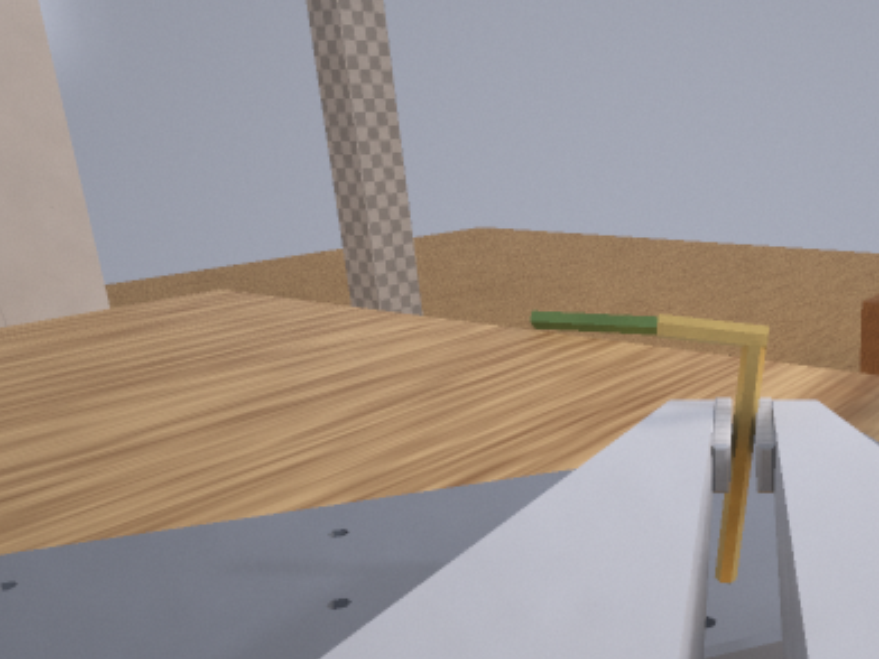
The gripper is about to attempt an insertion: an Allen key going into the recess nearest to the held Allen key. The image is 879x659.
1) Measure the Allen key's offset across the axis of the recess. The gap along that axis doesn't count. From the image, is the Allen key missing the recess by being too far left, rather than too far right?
No
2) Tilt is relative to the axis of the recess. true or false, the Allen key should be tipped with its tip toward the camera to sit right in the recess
true
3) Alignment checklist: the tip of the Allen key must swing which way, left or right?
right
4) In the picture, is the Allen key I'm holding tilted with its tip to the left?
Yes
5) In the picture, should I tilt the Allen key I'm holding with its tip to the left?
No
